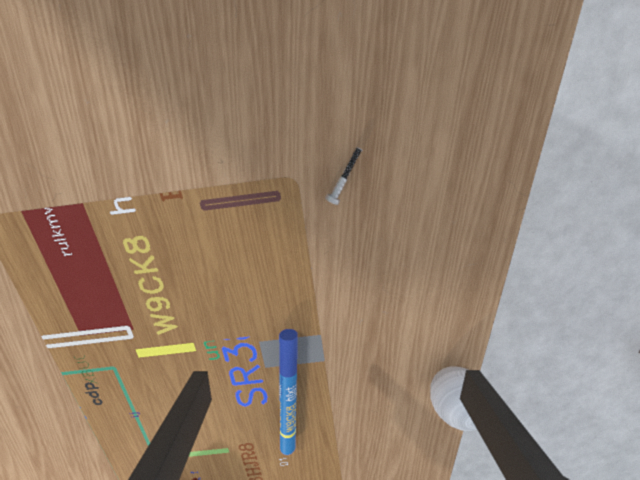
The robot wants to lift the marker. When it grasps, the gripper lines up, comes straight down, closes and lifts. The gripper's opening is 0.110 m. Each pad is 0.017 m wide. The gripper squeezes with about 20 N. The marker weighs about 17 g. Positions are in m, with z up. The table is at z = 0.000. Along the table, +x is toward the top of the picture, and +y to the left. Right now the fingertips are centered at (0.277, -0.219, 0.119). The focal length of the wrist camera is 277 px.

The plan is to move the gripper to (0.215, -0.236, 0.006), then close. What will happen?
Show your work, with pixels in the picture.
Open fingertips: (283, 335) and (406, 335)
Their height above the table: 0.006 m
Way in: a finger hits the marker at (282, 349).
Answer: A finger hits the marker on the way in.

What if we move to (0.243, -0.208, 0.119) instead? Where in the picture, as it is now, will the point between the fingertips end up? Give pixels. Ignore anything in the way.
(313, 441)

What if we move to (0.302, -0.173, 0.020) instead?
(265, 249)

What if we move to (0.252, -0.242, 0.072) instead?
(367, 353)

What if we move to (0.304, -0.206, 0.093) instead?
(307, 300)

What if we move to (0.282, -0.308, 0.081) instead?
(490, 321)

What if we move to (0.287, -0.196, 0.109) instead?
(286, 351)

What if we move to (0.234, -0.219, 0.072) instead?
(330, 377)

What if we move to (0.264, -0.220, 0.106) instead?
(337, 384)
